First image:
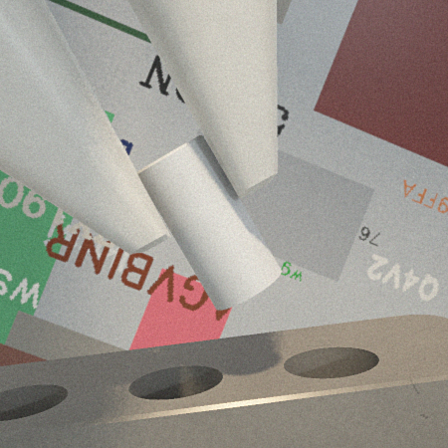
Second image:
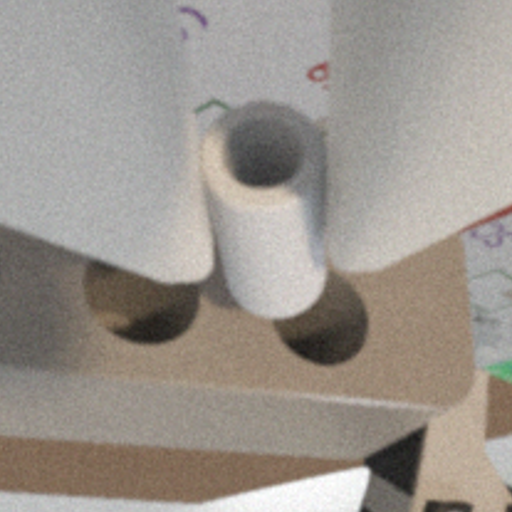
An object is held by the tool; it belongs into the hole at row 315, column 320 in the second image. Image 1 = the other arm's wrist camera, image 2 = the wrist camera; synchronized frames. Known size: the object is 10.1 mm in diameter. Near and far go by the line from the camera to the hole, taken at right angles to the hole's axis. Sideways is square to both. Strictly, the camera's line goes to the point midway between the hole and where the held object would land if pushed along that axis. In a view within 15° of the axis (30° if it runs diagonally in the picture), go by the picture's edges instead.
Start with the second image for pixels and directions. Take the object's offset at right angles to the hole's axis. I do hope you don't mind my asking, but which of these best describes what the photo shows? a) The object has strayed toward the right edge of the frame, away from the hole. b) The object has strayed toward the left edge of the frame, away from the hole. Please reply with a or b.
b
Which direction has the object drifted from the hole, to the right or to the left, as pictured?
It has drifted to the left.
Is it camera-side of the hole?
Yes.
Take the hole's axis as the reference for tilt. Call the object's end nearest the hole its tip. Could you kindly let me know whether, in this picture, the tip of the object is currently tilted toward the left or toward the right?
The tip is tilted toward the right.
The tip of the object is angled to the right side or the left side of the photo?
It is angled to the right side.
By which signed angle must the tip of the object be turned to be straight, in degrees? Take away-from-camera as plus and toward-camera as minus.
-15.3°
